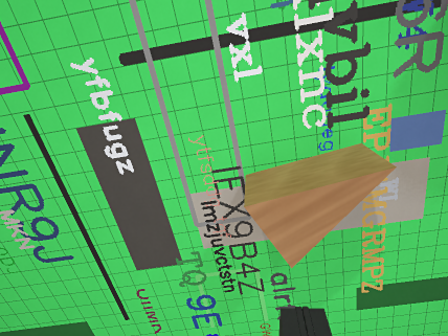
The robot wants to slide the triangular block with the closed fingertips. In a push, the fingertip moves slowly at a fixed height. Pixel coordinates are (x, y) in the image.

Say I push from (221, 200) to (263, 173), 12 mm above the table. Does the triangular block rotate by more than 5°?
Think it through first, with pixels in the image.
In the image, it goes mostly right.
The center of mass is at (300, 198). Projected to the push's height, it's at (298, 191).
The push's line passes above the center of mass.
Pushing right, above the center of mass, turns it clockwise.
Answer: Yes
